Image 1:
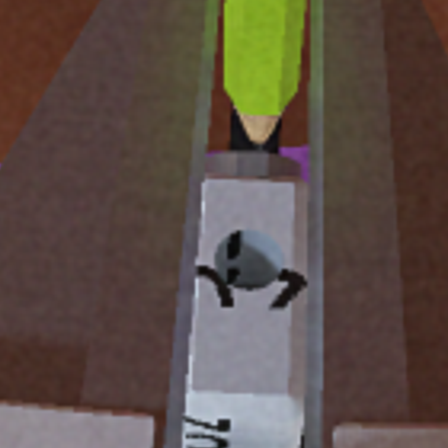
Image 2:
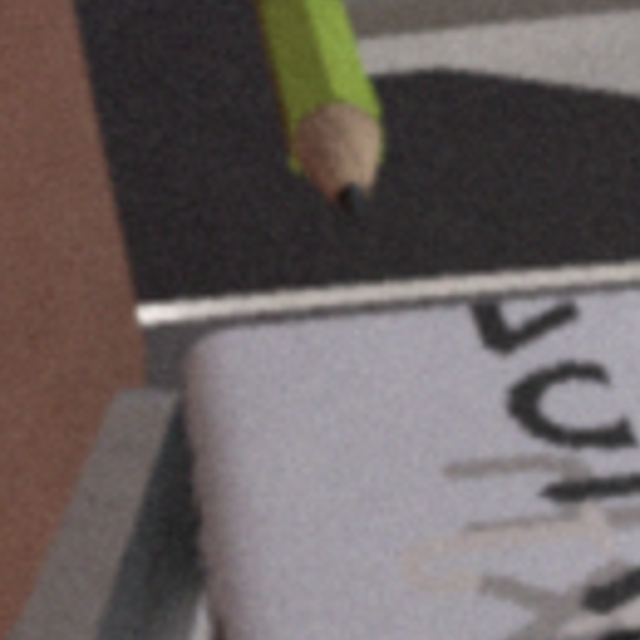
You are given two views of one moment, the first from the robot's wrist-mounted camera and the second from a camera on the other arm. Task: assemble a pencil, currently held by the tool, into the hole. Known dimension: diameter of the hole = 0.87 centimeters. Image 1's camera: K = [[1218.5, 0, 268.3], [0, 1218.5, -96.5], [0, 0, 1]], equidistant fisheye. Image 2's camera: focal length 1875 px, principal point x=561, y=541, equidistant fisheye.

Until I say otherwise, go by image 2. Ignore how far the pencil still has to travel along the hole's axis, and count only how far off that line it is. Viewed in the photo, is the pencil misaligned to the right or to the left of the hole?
Left
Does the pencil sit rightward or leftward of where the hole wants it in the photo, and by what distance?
Leftward, 1.3 mm
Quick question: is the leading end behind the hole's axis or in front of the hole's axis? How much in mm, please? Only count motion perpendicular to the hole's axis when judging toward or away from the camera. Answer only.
behind, 0.2 mm
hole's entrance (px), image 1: x=248, y=259
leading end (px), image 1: x=257, y=147
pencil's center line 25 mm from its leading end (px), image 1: x=264, y=5
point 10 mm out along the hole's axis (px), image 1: x=250, y=222
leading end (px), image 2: x=357, y=216
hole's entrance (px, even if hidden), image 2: x=438, y=415
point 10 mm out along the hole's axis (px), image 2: x=410, y=323
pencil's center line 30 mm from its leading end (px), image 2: x=307, y=43
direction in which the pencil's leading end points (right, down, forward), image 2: [0.23, 0.61, -0.76]
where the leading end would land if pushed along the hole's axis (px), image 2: x=417, y=424
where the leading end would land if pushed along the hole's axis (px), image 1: x=252, y=251
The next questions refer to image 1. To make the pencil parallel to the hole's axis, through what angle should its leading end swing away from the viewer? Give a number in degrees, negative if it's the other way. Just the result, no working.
0.0
